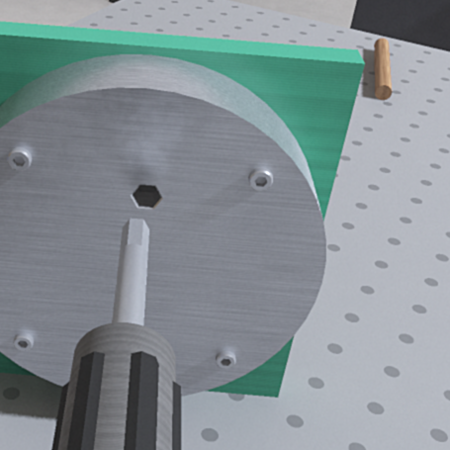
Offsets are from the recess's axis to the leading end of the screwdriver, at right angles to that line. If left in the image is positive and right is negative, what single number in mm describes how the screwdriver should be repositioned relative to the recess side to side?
-2 mm
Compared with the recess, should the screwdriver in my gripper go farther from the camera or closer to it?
It should go closer to the camera.
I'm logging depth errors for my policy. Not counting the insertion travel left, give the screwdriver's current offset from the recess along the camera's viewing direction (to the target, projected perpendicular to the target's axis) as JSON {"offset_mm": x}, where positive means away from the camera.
{"offset_mm": 1}
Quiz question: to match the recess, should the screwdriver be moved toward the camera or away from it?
Toward it
